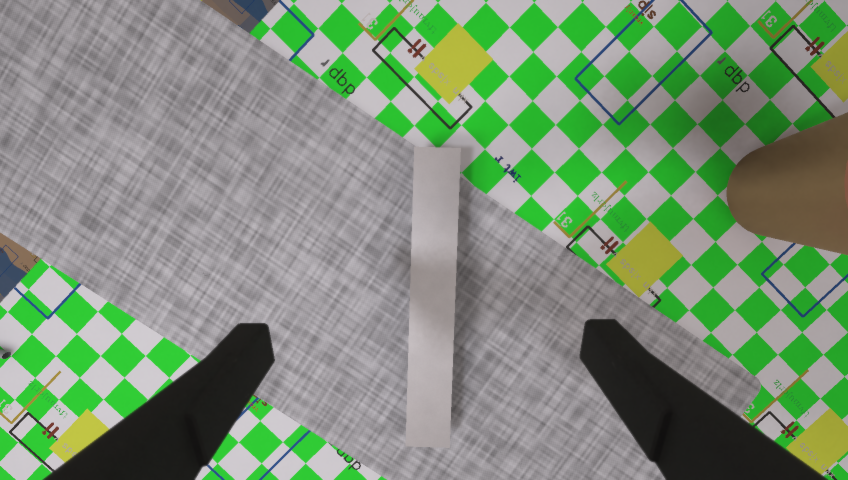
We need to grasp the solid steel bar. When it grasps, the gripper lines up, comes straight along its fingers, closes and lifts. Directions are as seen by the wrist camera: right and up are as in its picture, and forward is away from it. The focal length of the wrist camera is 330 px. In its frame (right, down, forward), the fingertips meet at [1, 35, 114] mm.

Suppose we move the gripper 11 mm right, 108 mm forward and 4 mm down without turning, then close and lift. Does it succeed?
Yes
